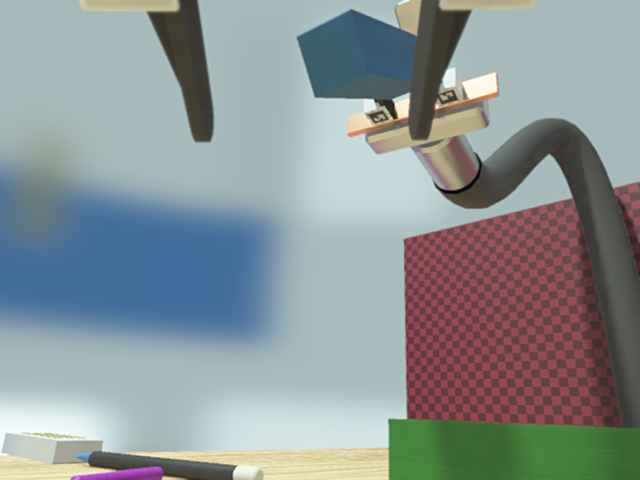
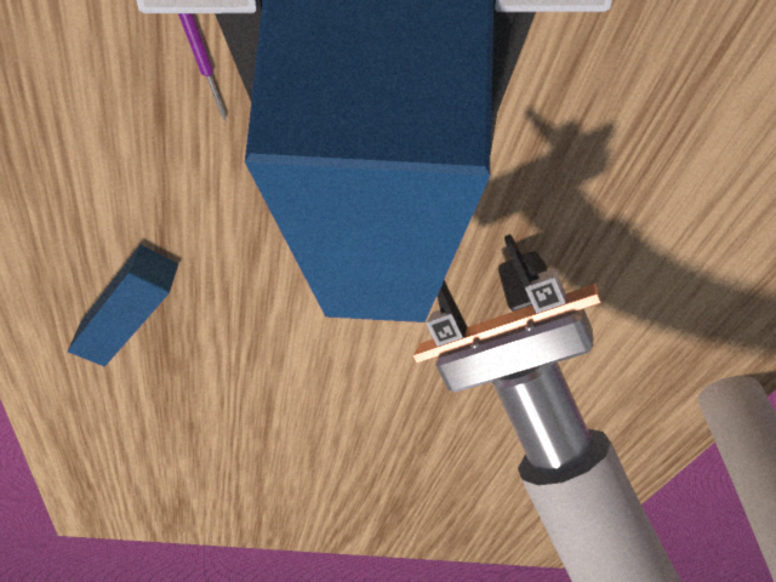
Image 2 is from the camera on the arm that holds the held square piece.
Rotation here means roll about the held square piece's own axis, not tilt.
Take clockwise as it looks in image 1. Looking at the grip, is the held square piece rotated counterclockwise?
Yes

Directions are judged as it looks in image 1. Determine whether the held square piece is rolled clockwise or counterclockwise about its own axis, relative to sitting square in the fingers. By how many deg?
Counterclockwise, 4°
